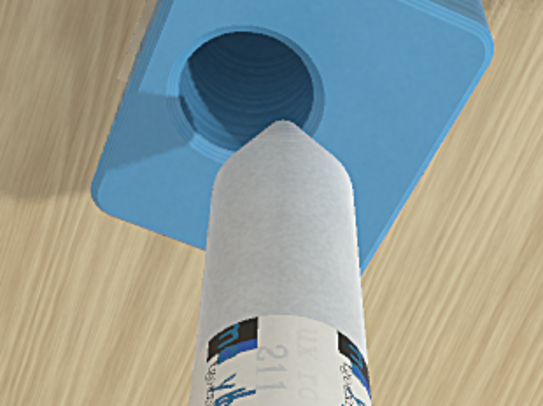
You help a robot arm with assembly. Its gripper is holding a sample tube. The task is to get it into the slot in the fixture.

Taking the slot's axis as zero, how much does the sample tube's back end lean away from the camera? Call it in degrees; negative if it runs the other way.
1
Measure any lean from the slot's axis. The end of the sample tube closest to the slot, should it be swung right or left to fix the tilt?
It should be swung right.
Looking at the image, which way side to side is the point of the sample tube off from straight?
Left
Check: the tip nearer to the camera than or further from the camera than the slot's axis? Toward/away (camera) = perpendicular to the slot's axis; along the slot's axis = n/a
further
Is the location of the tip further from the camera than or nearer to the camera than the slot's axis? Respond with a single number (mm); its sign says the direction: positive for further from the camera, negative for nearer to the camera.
2.2
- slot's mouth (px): (245, 99)
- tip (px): (283, 134)
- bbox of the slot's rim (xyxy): [177, 36, 313, 158]
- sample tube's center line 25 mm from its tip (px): (282, 216)
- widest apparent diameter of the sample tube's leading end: 32 px
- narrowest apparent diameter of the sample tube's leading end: 28 px
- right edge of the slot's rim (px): (312, 106)
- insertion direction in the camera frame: [0.04, -0.57, 0.82]
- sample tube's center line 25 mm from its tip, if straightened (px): (277, 213)
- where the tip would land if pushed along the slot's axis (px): (284, 115)
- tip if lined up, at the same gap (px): (242, 118)
